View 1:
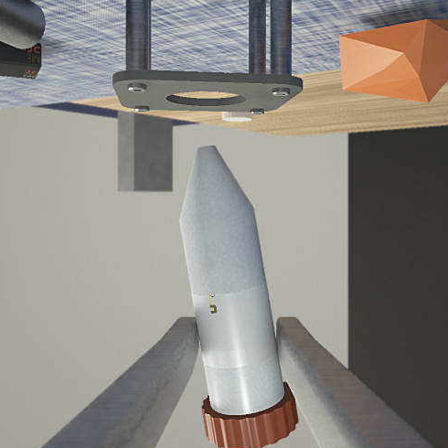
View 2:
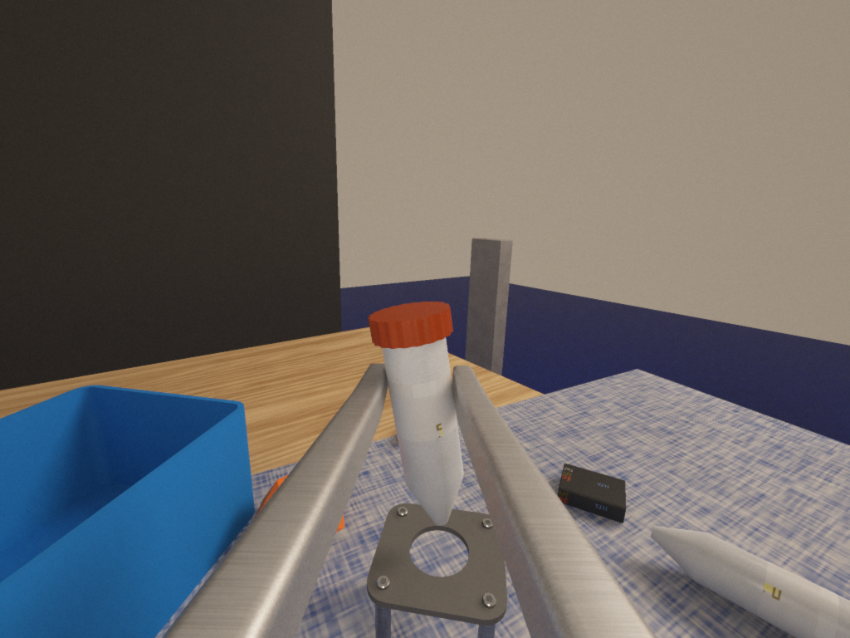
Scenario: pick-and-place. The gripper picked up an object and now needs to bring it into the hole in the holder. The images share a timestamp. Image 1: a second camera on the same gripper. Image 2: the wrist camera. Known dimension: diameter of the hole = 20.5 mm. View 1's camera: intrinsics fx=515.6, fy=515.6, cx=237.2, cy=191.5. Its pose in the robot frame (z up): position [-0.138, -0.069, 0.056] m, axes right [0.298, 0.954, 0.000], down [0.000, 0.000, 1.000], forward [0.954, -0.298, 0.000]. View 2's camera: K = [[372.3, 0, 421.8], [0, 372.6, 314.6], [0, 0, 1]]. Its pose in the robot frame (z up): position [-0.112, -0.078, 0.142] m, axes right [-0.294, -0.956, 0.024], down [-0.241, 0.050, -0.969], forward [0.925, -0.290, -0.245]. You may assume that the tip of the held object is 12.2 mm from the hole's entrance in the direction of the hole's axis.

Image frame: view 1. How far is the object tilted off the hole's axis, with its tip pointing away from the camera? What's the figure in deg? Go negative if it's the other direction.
-1
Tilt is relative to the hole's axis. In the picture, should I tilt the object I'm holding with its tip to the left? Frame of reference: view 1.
No
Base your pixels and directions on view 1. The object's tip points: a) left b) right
a
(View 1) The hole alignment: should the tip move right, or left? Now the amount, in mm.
Right, 0.2 mm
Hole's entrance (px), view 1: (206, 99)
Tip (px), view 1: (205, 146)
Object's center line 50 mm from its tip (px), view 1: (237, 338)
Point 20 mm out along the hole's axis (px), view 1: (206, 177)
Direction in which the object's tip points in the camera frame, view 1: [-0.16, -0.99, -0.02]
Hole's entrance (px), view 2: (439, 549)
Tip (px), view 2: (441, 520)
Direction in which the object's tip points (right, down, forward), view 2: [0.14, 0.96, 0.22]
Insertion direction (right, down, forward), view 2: [-0.02, 0.97, 0.25]
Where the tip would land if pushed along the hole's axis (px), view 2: (439, 549)
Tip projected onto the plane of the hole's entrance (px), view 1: (205, 99)
